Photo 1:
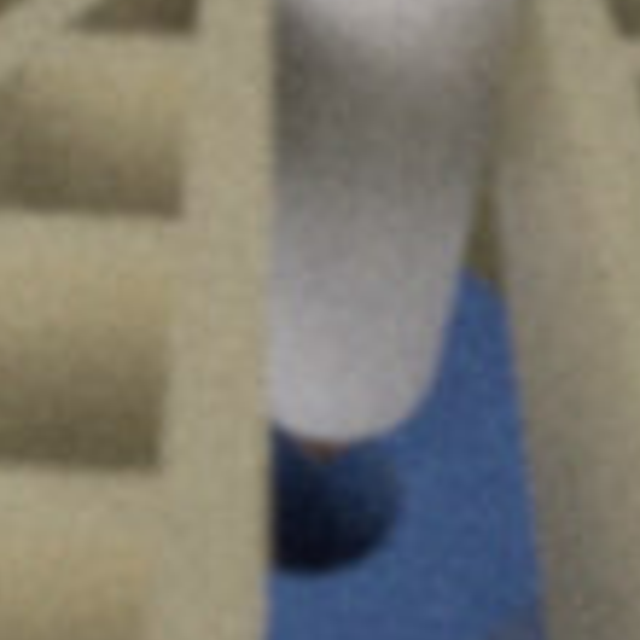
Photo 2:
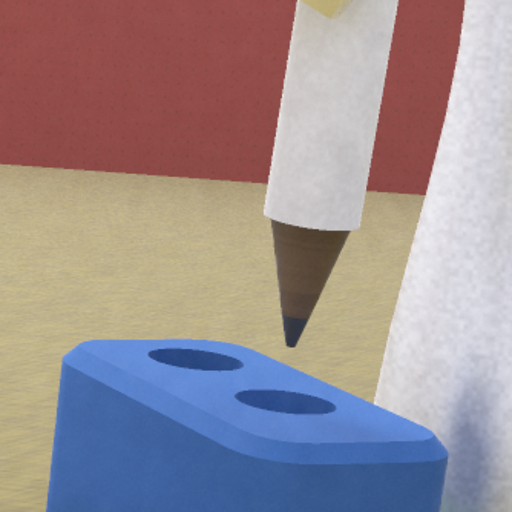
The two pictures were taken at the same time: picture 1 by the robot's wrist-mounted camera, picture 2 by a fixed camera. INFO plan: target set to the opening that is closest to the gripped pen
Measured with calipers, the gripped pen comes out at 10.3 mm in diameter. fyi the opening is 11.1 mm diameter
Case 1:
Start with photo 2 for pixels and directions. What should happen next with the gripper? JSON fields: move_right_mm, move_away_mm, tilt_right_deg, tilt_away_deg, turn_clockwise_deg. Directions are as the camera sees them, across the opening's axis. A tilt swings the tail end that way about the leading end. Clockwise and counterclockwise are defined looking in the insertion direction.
{"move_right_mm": 0.2, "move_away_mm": 0.3, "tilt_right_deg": -2, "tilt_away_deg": 2, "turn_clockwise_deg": 0}
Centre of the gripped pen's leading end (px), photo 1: (318, 458)
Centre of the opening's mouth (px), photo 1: (308, 493)
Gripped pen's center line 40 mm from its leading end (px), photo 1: (379, 91)
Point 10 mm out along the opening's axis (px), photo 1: (316, 430)
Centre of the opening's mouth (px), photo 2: (285, 401)
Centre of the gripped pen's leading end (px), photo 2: (290, 346)
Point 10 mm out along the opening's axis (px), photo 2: (297, 310)
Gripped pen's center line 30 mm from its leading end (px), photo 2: (336, 65)
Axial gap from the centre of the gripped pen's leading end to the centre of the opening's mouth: 6 mm
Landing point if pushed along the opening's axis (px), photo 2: (283, 402)
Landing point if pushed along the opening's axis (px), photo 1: (313, 496)
